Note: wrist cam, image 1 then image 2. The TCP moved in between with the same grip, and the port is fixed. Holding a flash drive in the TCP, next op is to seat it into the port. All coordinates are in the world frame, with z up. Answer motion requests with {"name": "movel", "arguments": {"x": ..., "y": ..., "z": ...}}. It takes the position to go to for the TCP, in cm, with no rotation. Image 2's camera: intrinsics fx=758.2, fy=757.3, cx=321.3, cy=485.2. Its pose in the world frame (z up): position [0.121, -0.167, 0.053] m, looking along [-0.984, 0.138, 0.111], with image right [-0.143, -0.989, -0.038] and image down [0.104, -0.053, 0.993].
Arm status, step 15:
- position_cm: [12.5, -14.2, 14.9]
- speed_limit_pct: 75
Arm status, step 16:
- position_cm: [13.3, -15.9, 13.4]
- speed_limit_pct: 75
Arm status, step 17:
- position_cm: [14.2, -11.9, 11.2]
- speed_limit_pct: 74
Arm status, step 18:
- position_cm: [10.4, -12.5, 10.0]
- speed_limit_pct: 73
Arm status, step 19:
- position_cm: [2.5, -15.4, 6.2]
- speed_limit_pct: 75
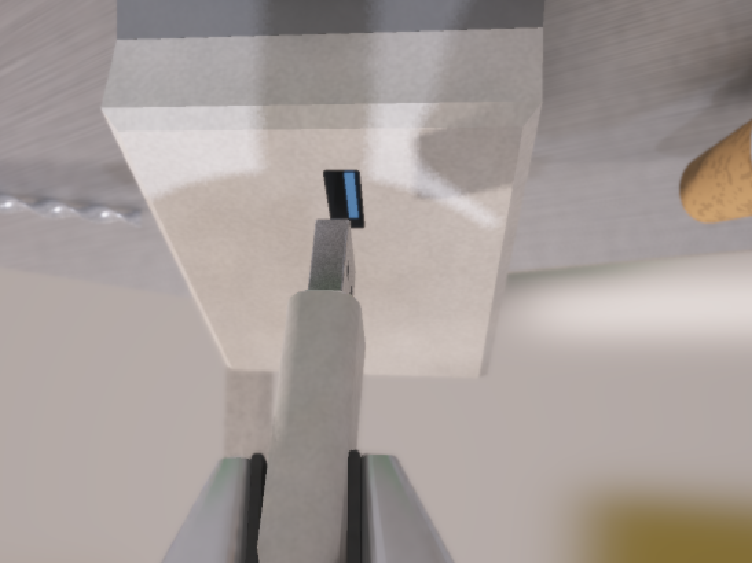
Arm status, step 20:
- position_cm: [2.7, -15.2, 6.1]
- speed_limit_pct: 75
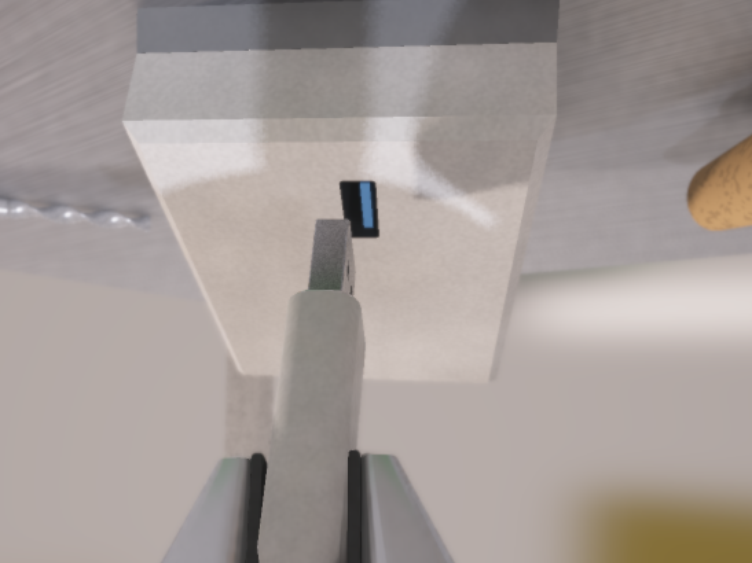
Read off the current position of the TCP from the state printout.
[2.7, -15.2, 6.1]
